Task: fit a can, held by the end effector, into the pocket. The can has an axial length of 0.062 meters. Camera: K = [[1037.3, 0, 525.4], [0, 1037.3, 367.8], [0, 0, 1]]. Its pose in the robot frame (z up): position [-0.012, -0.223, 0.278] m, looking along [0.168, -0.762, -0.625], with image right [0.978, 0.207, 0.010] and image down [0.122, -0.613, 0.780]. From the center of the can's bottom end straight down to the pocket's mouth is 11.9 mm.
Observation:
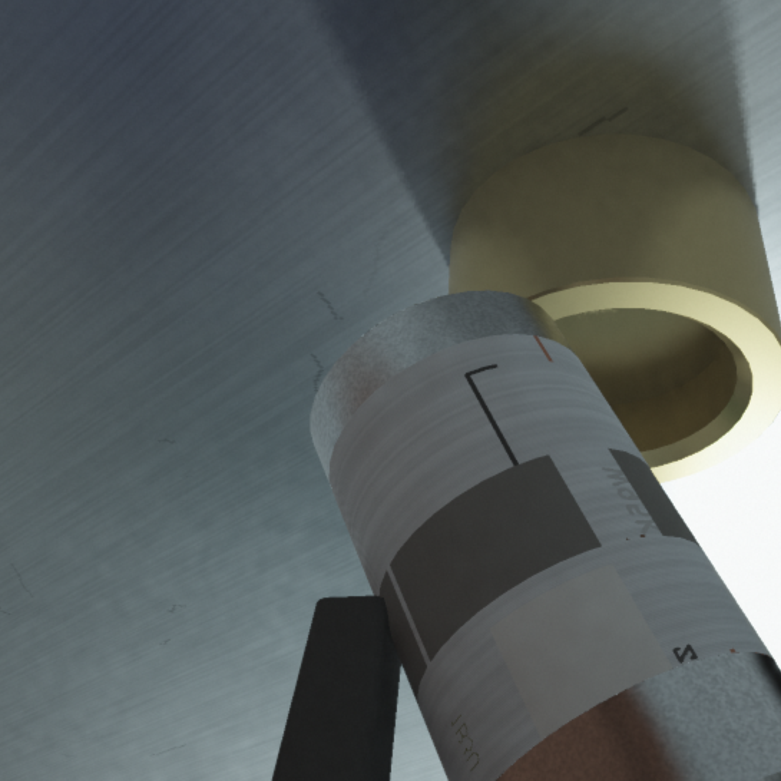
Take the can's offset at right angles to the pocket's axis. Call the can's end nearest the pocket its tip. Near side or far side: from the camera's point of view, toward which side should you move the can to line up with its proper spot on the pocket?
Far side
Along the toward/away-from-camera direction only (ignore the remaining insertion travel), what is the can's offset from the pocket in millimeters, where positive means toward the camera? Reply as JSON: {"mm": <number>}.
{"mm": 19.9}
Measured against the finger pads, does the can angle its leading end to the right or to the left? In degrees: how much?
left, 24.0 degrees
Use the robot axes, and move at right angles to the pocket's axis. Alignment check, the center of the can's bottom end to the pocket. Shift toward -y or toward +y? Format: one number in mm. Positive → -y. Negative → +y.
14.1
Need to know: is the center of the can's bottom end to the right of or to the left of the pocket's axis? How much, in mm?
left, 23.7 mm
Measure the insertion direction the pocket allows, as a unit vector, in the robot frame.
[0.00, 0.00, -1.00]
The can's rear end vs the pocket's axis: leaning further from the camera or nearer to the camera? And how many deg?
nearer, 1.6 degrees
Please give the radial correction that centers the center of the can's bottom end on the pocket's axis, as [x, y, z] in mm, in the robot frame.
[27.6, -14.1, 0.0]
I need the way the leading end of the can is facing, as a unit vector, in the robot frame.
[-0.39, -0.12, -0.91]
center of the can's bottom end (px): (434, 381)
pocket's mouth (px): (616, 398)
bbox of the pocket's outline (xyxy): [495, 318, 738, 465]
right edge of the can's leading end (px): (539, 344)
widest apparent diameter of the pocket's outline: 244 px
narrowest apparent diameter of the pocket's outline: 146 px
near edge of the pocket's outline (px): (623, 318)
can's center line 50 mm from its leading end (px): (631, 758)
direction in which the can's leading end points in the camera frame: [-0.42, -0.69, 0.59]
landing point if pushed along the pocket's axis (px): (438, 308)
